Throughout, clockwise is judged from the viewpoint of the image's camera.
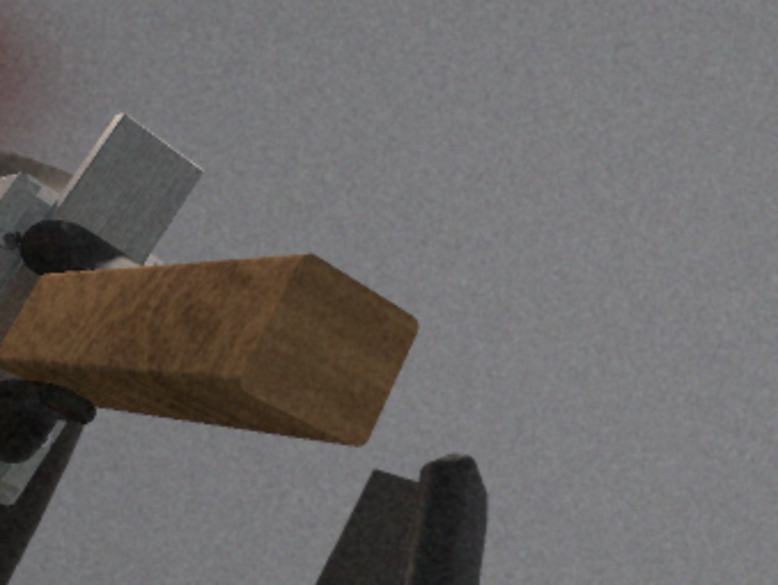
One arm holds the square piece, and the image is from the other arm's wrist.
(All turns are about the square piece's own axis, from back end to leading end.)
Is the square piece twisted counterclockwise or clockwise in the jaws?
Counterclockwise
